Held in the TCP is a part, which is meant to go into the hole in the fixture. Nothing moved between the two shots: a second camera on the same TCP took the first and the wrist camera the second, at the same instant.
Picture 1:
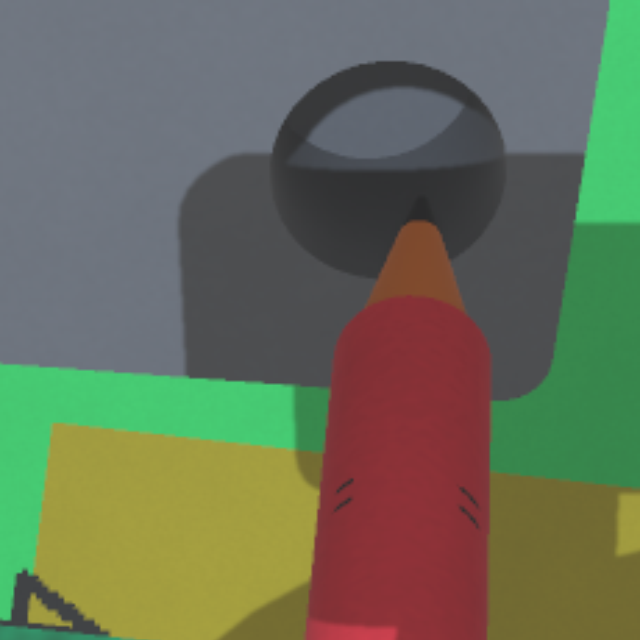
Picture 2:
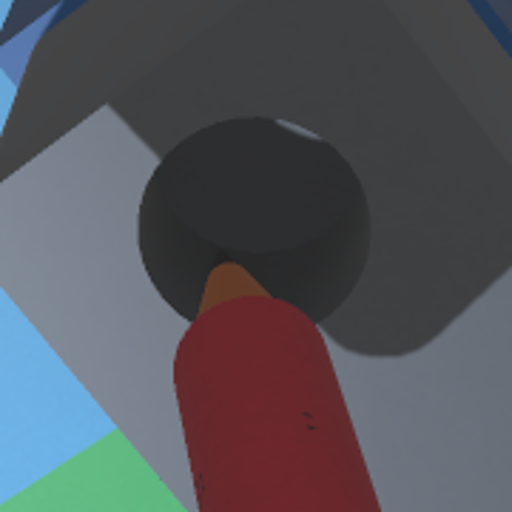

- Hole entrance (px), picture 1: (388, 171)
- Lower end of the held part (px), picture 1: (421, 202)
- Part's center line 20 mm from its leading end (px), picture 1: (412, 356)
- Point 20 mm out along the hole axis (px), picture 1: (408, 300)
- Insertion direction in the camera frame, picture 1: [-0.06, -0.48, 0.88]
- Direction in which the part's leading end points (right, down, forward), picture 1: [0.04, -0.53, 0.85]
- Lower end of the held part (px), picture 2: (222, 257)
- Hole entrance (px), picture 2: (254, 230)
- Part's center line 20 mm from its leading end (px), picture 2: (250, 363)
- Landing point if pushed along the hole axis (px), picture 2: (225, 224)
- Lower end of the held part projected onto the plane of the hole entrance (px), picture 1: (413, 155)
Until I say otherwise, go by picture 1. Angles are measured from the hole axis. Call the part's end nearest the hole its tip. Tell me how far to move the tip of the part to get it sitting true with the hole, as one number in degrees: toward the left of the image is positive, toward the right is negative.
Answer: 6°
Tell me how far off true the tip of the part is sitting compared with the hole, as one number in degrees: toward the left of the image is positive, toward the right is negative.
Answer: -6°
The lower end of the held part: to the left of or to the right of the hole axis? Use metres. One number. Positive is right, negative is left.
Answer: +0.0019
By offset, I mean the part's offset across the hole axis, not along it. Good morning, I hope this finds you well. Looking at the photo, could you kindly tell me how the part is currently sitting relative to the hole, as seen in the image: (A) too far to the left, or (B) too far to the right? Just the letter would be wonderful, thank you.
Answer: B
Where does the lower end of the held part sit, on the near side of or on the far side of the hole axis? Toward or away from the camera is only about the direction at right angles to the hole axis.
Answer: Near side
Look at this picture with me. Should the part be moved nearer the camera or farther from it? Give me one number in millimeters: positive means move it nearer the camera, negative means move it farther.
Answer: -0.9 mm
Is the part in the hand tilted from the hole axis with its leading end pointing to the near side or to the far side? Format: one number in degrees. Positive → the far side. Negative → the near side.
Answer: -2
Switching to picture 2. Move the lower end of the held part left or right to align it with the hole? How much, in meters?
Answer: Right, 0.0020 m
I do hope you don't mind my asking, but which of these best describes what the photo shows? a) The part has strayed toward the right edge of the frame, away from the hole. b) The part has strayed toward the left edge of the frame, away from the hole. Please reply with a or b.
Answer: b
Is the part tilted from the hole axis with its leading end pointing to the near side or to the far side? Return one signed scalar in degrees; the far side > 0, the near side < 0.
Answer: -1
